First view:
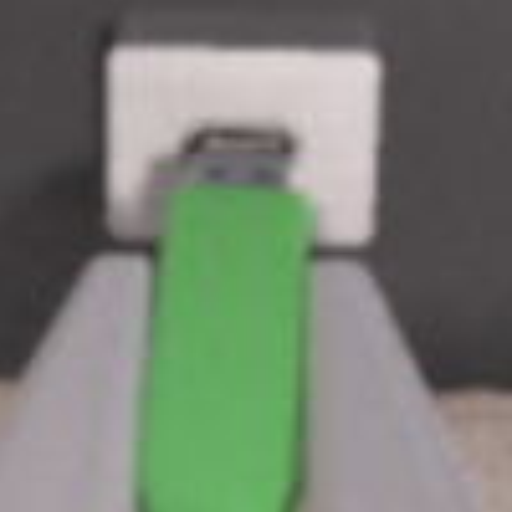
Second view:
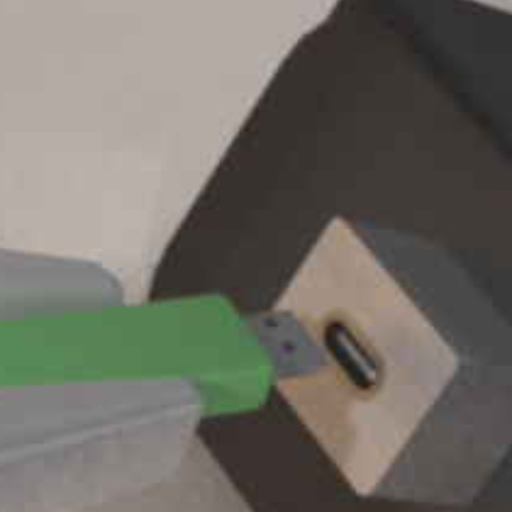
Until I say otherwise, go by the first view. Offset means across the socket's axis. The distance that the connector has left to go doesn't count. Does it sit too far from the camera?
No.
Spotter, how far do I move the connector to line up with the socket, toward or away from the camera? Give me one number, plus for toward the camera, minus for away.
-1 mm
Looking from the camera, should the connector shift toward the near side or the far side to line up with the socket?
Far side
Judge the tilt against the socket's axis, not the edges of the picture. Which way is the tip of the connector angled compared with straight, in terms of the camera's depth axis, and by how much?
Toward the camera, 19°
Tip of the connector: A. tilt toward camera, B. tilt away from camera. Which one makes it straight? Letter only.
B
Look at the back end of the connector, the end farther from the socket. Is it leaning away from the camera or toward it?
Away
